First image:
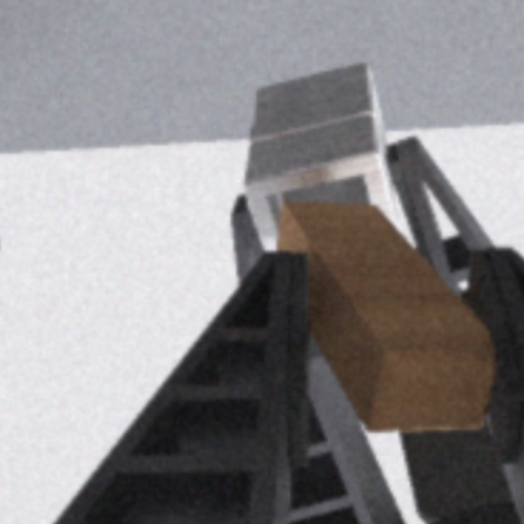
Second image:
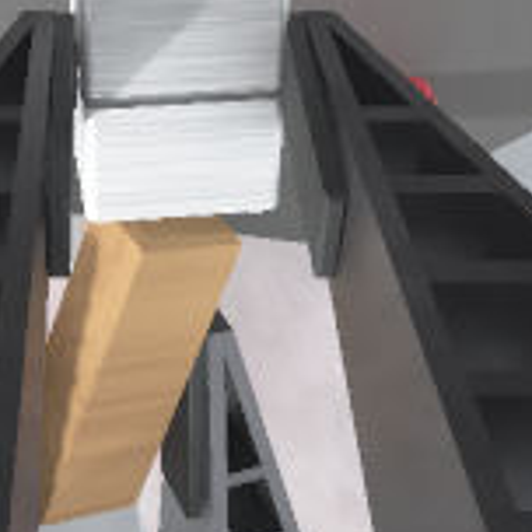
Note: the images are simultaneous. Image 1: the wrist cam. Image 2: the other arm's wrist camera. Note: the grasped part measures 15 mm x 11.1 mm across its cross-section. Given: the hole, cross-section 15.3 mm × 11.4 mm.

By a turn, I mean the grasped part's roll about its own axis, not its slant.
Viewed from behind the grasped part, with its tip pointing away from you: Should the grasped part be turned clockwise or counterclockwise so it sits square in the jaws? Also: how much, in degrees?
counterclockwise, 10.3°
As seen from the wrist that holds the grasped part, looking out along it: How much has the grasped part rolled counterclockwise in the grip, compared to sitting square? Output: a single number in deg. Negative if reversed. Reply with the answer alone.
-10.3
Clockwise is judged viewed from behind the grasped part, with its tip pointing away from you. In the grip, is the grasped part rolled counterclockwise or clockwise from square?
clockwise
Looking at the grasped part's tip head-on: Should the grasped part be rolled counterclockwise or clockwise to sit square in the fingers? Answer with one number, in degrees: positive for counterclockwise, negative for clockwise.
-10.3
